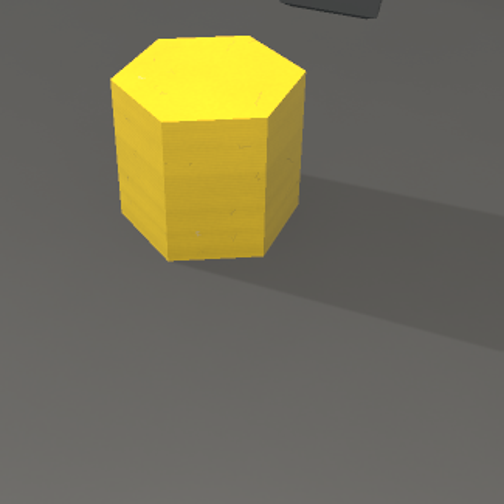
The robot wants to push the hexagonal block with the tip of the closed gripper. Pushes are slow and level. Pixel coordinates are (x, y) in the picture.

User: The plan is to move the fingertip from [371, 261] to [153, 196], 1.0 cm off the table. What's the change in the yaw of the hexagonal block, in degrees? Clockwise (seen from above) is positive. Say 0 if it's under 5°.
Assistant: 52

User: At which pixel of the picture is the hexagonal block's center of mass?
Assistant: [209, 145]

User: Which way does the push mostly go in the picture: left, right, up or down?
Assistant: left
